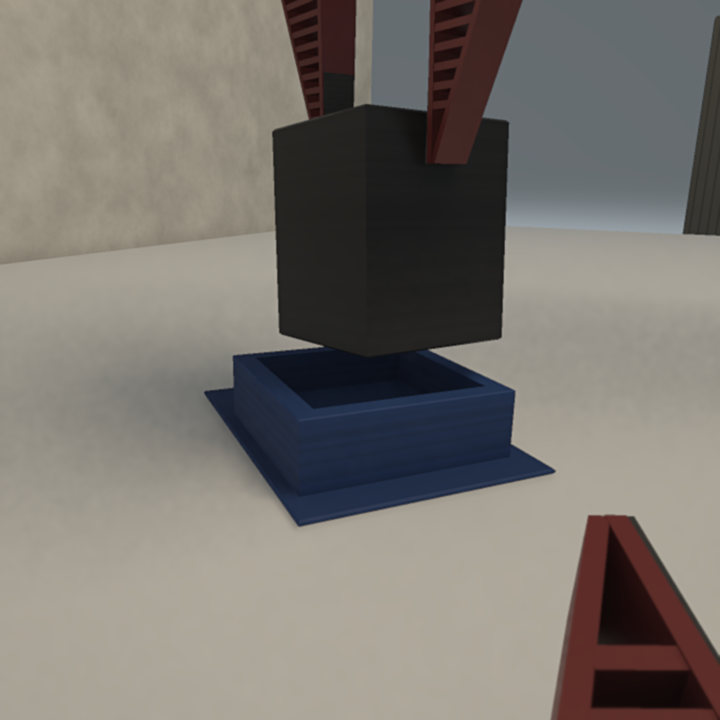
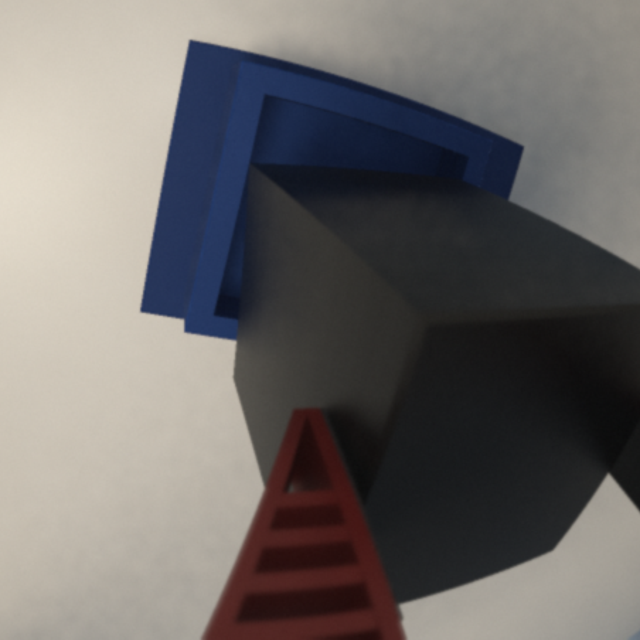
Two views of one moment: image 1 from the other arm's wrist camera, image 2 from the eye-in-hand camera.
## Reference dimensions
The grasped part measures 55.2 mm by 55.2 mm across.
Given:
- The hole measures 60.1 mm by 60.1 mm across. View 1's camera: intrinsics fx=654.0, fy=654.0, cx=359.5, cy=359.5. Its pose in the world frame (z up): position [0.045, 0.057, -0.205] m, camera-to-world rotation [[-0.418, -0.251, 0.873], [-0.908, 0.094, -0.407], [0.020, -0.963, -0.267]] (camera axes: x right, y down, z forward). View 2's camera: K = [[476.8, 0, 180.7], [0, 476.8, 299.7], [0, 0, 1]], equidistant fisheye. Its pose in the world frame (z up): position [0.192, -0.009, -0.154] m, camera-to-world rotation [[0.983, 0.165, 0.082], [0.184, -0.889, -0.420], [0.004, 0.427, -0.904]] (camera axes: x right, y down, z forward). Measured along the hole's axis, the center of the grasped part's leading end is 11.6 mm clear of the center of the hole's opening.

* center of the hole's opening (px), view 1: x=363, y=371
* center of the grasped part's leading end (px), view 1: x=386, y=337
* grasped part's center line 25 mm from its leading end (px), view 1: x=386, y=264
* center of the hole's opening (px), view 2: x=346, y=234
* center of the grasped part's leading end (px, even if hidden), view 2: x=348, y=278
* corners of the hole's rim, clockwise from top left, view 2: x=264, y=93, x=469, y=156, x=402, y=346, x=213, y=315
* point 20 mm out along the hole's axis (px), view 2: x=374, y=260
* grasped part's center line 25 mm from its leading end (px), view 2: x=393, y=328
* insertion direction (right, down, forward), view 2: [0.00, -0.43, 0.90]
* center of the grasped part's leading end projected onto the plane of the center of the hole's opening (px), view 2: x=335, y=262
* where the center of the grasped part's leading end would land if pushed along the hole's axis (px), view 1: x=385, y=369
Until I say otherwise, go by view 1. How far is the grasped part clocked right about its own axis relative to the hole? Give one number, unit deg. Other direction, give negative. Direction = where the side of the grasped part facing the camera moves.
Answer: 10
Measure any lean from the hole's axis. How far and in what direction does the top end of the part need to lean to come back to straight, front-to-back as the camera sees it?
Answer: 4° toward the camera
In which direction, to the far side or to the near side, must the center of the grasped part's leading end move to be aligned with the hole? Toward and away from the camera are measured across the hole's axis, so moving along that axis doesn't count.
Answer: near side
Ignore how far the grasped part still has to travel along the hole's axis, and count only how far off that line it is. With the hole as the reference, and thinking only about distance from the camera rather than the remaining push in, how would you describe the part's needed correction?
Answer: Closer to the camera
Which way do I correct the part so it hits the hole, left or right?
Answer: left
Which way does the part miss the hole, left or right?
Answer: right
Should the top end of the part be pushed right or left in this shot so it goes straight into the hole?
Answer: Right.
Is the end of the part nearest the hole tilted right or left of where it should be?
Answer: right
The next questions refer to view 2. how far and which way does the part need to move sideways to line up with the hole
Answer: 2.4 mm right
